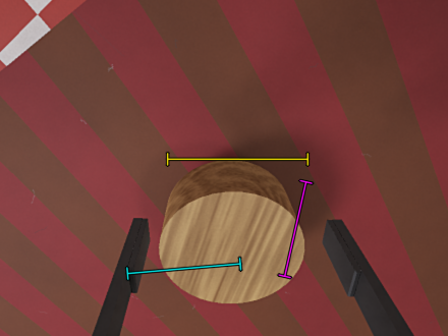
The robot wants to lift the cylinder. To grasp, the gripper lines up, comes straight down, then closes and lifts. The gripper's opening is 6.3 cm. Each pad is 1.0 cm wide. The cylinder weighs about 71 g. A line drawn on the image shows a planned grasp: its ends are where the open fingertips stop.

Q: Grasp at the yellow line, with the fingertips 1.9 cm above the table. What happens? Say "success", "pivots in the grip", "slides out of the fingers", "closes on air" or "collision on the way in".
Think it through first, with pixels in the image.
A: Open fingertips: (167, 159) and (307, 159)
Way in: clear.
Between the pads: nothing. They close 0.4 cm to the side of it.
Answer: closes on air
